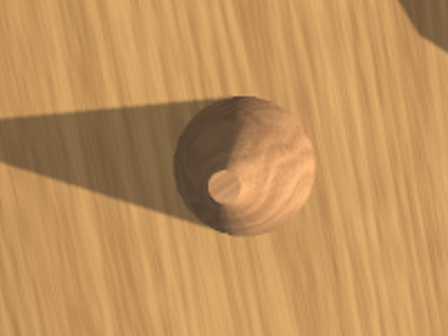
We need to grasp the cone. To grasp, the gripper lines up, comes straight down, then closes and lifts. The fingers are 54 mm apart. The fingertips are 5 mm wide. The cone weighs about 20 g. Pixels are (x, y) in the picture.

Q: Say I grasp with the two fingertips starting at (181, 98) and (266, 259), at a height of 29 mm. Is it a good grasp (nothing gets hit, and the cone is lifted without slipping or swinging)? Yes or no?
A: Yes
